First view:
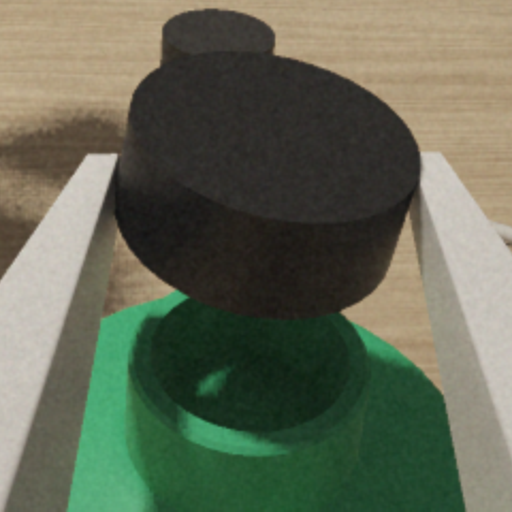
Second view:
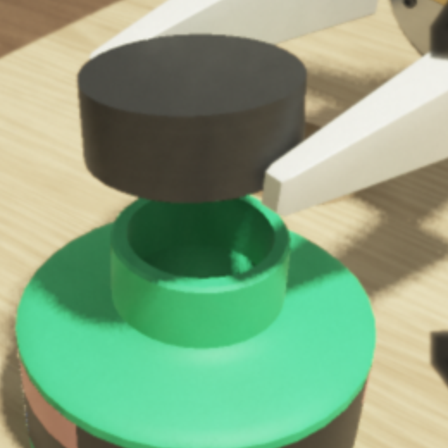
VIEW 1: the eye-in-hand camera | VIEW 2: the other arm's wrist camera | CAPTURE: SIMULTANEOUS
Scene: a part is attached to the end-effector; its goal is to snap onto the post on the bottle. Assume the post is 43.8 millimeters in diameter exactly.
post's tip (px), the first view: (250, 352)
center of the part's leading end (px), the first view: (254, 217)
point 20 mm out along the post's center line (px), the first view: (260, 263)
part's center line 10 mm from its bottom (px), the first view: (265, 170)
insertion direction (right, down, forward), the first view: [-0.09, 0.91, 0.41]
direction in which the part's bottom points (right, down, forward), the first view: [-0.20, 0.88, 0.43]
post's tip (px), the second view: (200, 232)
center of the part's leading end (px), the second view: (193, 150)
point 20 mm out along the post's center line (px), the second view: (204, 161)
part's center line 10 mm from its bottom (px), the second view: (192, 109)
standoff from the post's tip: 25.7 mm
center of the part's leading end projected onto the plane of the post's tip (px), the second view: (190, 243)
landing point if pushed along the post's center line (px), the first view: (242, 331)

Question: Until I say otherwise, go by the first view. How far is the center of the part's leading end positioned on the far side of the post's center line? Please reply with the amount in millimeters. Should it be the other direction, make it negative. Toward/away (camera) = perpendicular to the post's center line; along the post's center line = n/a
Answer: 5.0

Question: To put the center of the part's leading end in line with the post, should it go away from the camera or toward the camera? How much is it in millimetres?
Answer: toward, 5.0 mm

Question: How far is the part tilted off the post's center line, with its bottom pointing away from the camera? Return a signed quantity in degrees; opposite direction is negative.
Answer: 1.3

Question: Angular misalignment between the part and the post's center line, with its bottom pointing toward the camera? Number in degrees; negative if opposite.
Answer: -1.3

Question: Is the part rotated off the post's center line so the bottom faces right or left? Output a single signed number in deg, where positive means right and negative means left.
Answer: -6.5

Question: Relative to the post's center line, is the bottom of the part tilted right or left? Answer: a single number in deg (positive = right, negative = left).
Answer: -6.5
